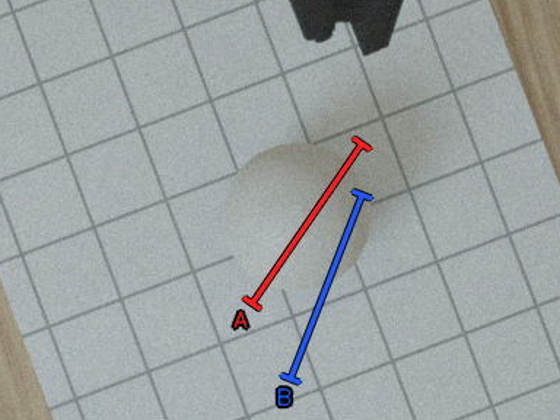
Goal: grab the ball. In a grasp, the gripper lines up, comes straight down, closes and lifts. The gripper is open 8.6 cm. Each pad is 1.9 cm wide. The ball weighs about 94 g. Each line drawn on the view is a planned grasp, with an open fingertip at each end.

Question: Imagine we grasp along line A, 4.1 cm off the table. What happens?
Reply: It's held firmly, and lifts cleanly.
